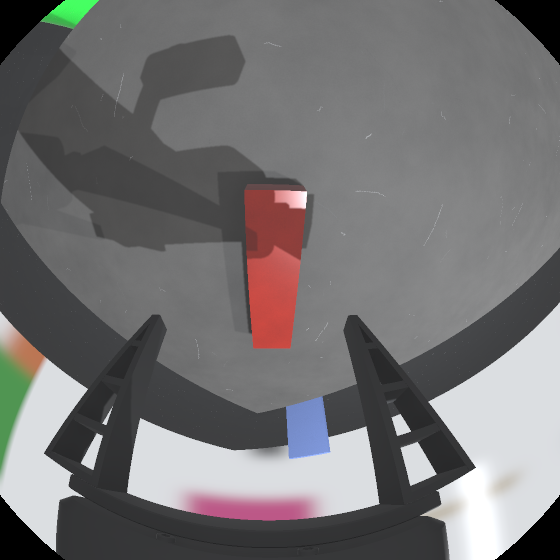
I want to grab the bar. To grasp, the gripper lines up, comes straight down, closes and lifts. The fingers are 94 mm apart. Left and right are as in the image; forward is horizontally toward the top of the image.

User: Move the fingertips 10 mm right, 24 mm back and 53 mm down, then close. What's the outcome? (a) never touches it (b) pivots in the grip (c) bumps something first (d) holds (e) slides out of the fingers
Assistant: d

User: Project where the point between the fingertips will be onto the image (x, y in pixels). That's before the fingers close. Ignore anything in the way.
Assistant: [272, 292]
